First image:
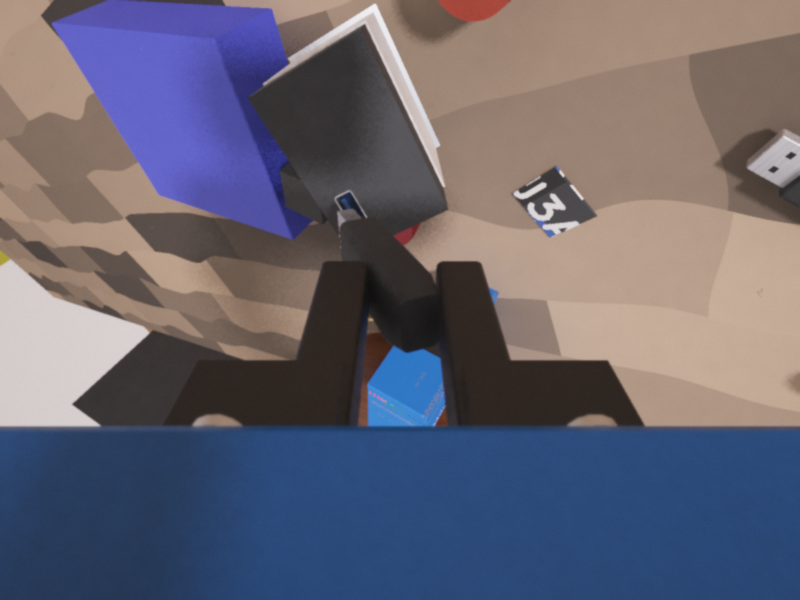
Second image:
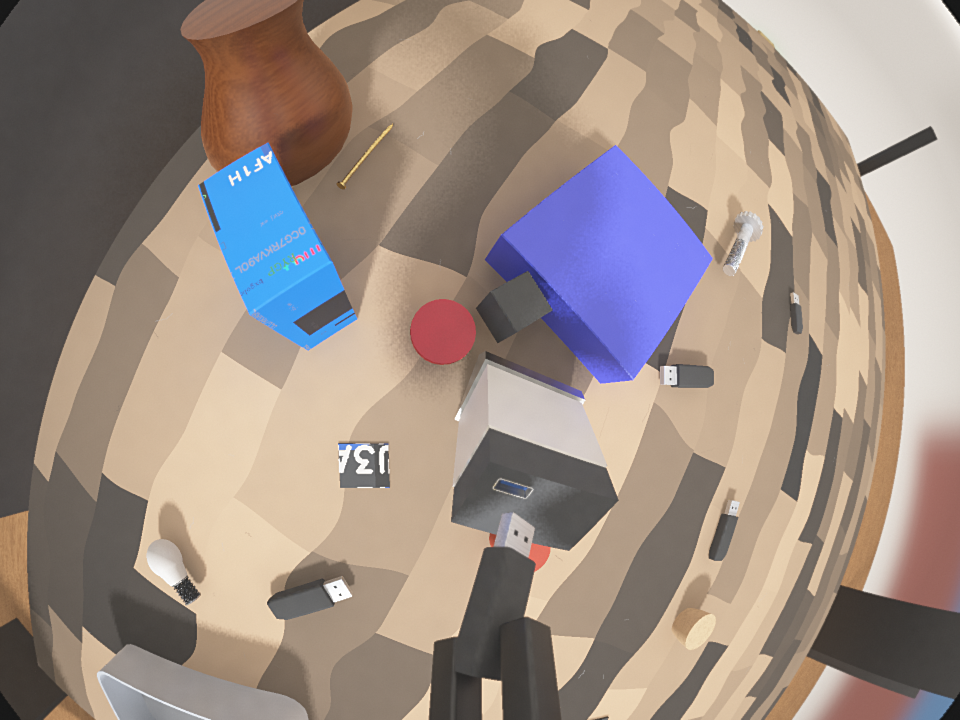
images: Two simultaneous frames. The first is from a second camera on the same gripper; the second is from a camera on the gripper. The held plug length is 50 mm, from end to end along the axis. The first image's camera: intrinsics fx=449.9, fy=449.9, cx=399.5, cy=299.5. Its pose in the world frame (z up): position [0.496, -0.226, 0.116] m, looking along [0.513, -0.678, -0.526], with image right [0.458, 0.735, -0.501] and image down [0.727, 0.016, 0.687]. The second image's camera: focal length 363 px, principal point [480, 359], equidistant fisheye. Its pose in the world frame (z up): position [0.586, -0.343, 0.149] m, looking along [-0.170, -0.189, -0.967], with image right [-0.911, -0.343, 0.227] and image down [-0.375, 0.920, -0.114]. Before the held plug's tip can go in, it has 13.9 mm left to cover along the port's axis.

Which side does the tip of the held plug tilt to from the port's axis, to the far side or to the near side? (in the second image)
Near side

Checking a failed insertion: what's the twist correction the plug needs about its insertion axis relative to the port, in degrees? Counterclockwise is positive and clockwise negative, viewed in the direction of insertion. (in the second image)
27.2°

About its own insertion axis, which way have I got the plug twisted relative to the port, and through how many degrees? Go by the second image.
Clockwise, through 27.2 degrees.

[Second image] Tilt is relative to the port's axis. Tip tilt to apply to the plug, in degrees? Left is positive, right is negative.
+16.2°
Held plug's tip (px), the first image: [346, 230]
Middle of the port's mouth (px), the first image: [353, 212]
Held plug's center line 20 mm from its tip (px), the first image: [370, 259]
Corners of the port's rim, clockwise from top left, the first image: [335, 198], [350, 190], [371, 225], [356, 232]
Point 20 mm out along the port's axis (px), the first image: [347, 243]
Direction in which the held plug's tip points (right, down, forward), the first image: [-0.37, -0.48, 0.80]
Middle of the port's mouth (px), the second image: [513, 488]
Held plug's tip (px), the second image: [519, 520]
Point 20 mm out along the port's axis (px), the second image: [516, 535]
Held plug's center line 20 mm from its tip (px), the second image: [504, 580]
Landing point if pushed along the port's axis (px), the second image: [516, 489]
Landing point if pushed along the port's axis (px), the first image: [351, 209]

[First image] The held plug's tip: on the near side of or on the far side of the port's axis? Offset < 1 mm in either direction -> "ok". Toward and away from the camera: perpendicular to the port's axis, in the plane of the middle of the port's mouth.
ok

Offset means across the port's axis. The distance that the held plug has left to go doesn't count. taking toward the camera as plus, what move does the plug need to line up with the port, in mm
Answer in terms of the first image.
-1 mm
